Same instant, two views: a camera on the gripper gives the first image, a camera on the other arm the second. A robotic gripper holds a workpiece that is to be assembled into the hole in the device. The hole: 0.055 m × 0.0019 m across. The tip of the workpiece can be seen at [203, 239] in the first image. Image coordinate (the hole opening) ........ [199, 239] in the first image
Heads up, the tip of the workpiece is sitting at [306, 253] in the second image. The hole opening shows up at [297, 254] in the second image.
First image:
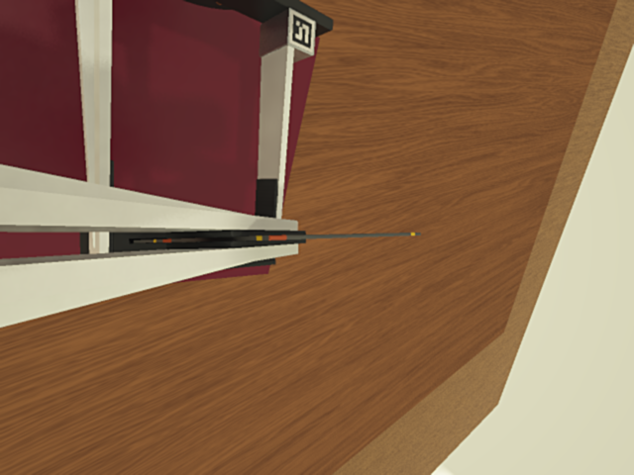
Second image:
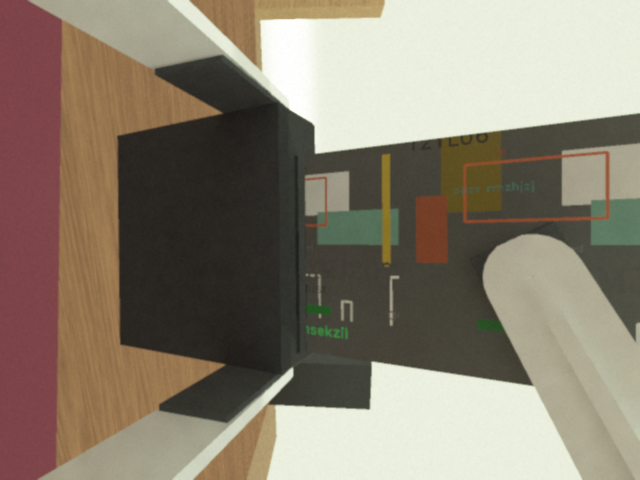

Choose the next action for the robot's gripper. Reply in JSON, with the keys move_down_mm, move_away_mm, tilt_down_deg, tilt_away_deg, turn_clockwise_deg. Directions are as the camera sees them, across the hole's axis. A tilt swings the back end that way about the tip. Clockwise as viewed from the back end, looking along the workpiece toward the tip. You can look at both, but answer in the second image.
{"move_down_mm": 0.3, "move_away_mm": -0.2, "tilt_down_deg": 0, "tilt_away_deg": 0, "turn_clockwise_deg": 0}
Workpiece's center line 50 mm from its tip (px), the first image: [273, 237]
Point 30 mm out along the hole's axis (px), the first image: [236, 238]
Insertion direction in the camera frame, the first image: [-0.68, 0.02, 0.73]
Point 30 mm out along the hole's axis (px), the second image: [405, 255]
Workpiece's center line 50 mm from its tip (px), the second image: [512, 256]
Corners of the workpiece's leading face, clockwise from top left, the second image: [304, 159], [306, 160], [307, 345], [306, 346]
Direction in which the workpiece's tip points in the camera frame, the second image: [-0.90, 0.01, 0.44]
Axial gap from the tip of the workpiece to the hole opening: 2.7 mm
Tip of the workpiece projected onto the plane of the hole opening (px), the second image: [297, 253]
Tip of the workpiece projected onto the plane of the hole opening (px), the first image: [200, 239]
